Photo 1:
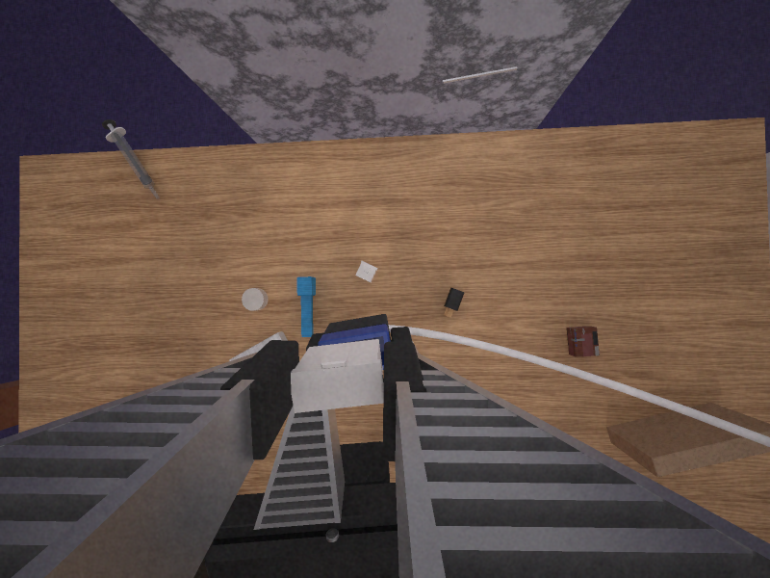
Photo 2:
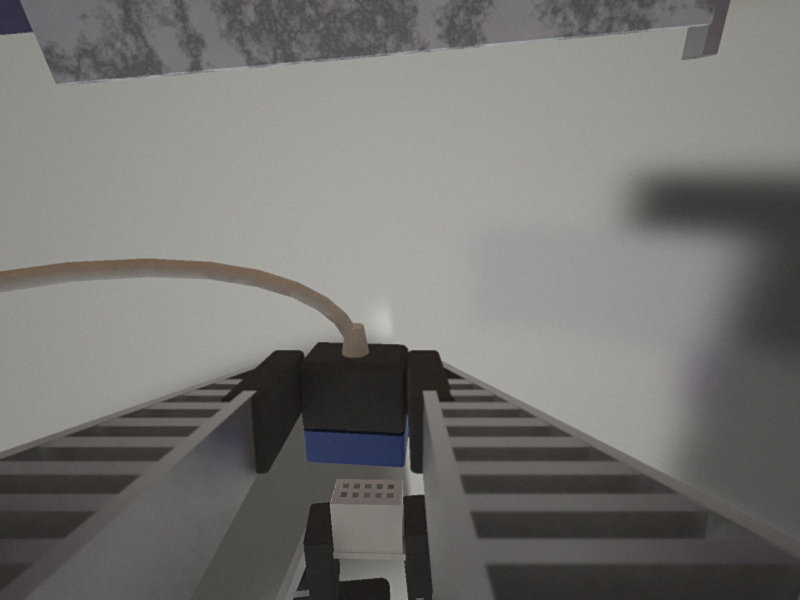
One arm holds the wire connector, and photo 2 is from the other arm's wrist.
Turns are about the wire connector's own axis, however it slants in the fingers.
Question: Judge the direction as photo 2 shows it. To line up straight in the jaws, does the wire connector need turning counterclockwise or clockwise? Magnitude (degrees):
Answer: 8° counterclockwise
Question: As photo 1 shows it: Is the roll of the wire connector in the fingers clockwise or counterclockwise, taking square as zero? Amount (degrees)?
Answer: 8° counterclockwise
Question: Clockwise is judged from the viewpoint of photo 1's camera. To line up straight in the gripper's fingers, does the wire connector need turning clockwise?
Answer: yes
